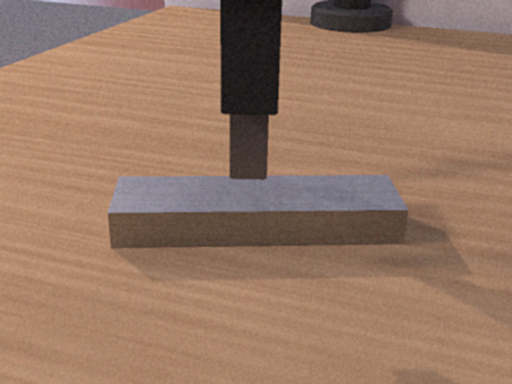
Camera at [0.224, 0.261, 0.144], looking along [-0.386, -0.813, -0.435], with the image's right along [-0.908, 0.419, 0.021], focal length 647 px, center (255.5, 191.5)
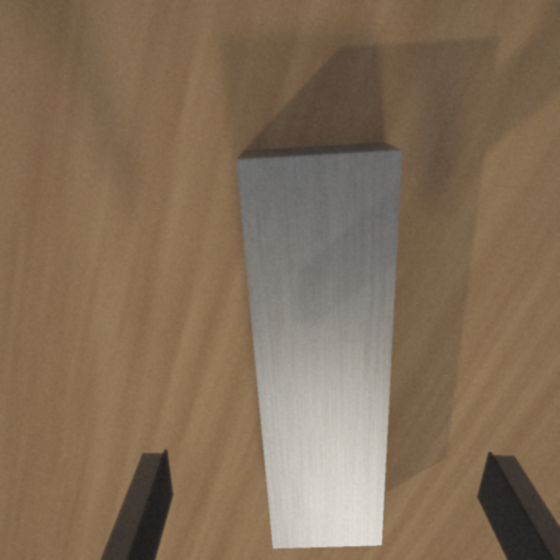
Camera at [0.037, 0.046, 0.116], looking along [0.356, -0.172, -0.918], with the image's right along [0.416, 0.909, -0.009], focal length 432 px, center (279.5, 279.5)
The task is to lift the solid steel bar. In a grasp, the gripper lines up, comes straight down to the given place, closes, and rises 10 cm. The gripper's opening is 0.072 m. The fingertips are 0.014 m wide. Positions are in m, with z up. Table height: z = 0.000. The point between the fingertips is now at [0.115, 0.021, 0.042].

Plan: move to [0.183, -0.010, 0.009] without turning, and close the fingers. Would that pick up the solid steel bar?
No

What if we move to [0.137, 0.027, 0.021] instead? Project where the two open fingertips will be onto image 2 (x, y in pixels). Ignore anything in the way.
[242, 461] and [489, 462]

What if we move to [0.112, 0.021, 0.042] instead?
[165, 466] and [479, 468]

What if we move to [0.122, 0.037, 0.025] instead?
[251, 423] and [522, 425]
